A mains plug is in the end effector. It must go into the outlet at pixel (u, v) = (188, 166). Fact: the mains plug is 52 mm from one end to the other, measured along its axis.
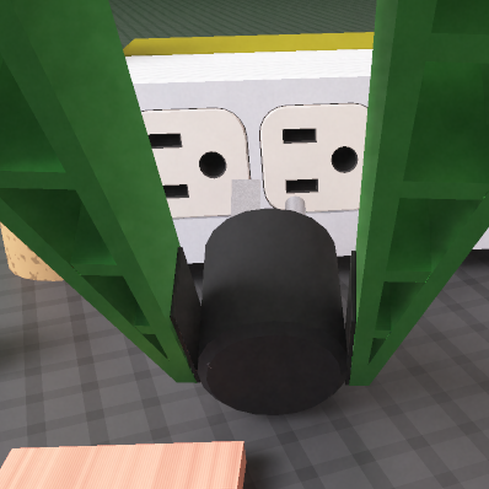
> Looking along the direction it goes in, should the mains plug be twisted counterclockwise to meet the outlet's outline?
Yes.

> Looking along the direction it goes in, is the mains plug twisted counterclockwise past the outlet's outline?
No.

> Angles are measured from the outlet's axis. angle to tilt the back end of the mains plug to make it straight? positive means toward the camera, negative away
+18°

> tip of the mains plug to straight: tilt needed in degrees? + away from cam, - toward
+18°

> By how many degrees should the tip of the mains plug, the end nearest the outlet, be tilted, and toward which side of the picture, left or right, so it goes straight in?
5° to the right

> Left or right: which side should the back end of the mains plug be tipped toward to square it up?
Left

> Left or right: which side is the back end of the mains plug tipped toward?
Right

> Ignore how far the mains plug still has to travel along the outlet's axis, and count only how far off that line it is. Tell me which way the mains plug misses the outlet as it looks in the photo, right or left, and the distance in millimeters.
Right, 20.3 millimeters

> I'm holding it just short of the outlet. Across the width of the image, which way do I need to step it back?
To the left.

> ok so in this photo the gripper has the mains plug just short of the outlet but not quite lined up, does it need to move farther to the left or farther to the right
farther to the left
